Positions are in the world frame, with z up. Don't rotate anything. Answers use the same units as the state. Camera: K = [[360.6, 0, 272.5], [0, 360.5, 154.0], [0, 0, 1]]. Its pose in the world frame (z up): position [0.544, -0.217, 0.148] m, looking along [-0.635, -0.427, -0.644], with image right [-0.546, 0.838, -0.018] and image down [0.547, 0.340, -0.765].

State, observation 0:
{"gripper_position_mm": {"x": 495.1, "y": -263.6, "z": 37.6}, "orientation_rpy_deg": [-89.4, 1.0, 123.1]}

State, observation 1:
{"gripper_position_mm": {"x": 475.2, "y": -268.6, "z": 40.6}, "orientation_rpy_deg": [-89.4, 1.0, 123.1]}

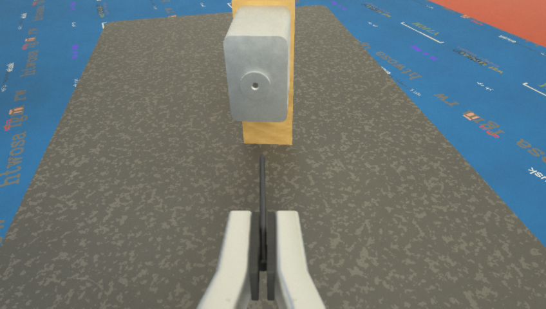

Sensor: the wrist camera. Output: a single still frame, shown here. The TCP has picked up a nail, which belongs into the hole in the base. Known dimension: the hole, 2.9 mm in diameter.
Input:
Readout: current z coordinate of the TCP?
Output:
40.6 mm

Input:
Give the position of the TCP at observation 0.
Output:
{"x": 495.1, "y": -263.6, "z": 37.6}

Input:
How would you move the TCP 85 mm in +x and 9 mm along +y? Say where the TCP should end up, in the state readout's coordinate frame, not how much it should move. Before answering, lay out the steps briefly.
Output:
Now at {"x": 475.2, "y": -268.6, "z": 40.6}
Move by {"x": 85.0, "y": 9.0, "z": 0.0}
x: 475.2 + 85.0 = 560.2
y: -268.6 + 9.0 = -259.6
z: 40.6 + 0.0 = 40.6
So: {"x": 560.2, "y": -259.6, "z": 40.6}
